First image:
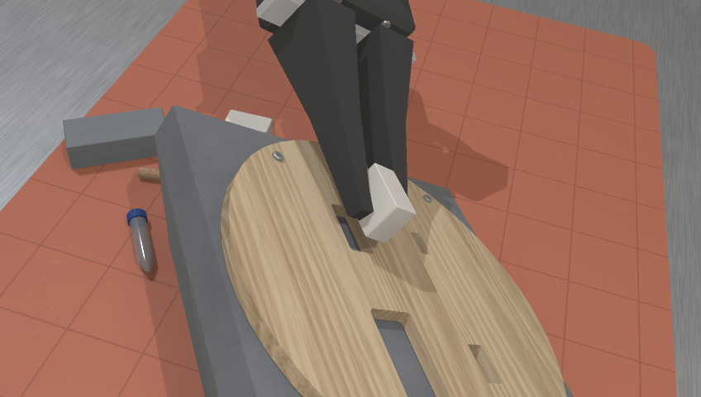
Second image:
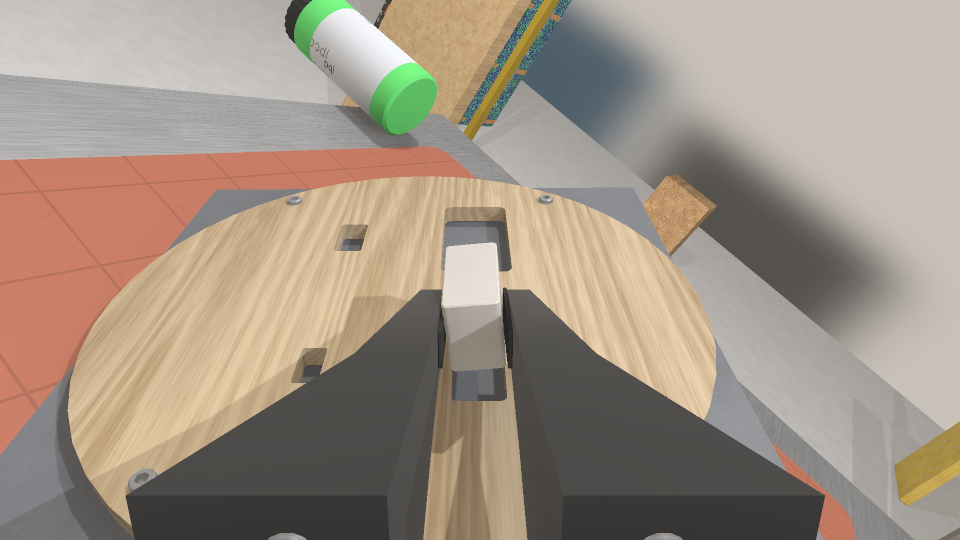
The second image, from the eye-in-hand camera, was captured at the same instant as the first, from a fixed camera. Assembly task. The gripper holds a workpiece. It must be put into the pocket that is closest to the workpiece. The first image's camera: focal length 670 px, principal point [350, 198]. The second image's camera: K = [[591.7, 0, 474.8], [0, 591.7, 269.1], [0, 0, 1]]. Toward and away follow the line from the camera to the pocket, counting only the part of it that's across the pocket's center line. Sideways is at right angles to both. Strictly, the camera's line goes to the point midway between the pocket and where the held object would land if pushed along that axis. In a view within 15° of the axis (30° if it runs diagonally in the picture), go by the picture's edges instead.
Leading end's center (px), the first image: [364, 217]
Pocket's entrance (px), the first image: [352, 228]
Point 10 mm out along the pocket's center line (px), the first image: [364, 214]
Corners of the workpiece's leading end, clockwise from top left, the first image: [344, 192], [364, 199], [385, 244], [365, 237]
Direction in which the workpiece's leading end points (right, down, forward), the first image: [-0.65, 0.65, 0.40]
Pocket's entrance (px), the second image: [478, 363]
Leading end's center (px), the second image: [478, 335]
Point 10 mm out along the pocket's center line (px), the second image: [478, 336]
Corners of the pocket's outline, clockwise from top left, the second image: [453, 331], [502, 330], [507, 400], [451, 401]
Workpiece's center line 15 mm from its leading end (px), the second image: [472, 290]
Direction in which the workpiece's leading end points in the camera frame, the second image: [0.10, 0.83, 0.55]
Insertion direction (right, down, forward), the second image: [0.00, 0.84, 0.55]
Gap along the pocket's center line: 9.2 mm
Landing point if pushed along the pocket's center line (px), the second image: [478, 360]
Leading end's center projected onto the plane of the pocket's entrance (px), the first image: [353, 230]
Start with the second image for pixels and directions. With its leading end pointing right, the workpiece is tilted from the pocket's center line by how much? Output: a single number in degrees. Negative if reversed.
6
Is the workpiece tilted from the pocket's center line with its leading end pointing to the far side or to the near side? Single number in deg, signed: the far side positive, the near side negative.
0
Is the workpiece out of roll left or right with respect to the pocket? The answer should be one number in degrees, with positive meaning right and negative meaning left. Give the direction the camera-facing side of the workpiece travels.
-1
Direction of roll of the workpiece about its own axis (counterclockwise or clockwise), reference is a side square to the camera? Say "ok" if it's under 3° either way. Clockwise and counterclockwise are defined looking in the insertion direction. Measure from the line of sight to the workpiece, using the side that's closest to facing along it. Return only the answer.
Clockwise
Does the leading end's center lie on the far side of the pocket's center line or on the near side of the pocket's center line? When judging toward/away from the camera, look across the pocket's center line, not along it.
Far side
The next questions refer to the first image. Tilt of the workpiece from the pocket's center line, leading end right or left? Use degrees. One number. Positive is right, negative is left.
-4
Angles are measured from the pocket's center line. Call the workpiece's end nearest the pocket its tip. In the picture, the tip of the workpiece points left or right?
left
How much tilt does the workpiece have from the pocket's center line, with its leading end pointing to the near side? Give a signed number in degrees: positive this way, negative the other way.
4
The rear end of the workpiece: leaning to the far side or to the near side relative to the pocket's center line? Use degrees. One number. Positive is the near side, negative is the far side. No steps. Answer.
-4
